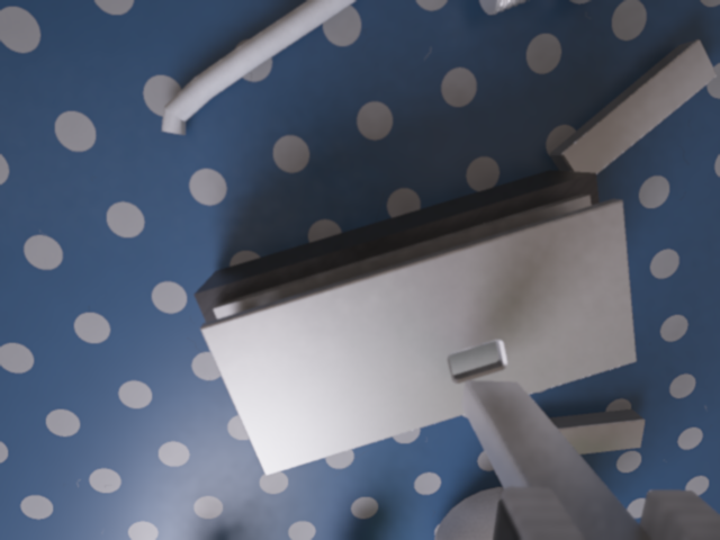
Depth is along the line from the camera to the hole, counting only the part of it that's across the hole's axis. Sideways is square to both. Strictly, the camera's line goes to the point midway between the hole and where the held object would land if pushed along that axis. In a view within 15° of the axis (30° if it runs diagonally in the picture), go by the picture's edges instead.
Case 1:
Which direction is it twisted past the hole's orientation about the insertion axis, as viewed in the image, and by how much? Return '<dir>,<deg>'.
clockwise,19
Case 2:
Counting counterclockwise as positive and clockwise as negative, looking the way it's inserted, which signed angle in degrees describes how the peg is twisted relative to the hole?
-19°
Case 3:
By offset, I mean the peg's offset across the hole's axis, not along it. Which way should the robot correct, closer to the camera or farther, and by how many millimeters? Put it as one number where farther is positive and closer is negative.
-3.2 mm
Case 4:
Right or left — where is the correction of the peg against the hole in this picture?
Right
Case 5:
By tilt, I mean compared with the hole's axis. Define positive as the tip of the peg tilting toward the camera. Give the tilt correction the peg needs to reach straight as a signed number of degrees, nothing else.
5
